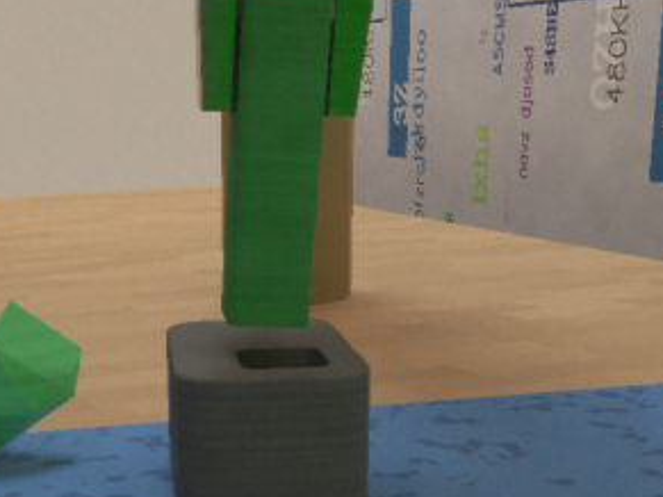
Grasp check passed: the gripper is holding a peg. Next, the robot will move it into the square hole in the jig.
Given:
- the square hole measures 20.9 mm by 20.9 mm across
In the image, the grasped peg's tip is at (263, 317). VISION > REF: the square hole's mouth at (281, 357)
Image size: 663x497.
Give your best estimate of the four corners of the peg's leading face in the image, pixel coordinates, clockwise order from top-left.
(219, 306), (296, 308), (310, 328), (228, 326)
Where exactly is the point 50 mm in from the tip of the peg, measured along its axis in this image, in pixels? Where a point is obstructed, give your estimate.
(276, 104)
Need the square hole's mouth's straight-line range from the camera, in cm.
27.5 cm
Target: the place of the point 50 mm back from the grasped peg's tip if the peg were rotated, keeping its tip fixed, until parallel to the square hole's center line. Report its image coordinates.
(262, 104)
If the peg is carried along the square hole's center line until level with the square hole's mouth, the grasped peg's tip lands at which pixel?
(263, 350)
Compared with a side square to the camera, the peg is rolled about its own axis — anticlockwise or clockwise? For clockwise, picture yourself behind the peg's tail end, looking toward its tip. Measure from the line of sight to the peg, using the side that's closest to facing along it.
Anticlockwise
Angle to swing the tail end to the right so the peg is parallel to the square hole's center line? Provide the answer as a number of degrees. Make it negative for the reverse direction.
-4
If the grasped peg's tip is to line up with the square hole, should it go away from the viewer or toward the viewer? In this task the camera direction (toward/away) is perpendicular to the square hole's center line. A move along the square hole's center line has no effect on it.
Toward
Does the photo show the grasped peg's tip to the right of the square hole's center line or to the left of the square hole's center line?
Left
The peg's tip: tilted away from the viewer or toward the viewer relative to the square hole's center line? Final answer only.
Away
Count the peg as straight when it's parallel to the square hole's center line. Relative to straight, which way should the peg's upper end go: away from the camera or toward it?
Its upper end should go away from the camera.
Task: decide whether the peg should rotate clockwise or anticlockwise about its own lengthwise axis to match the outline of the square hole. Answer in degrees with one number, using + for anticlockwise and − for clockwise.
-2
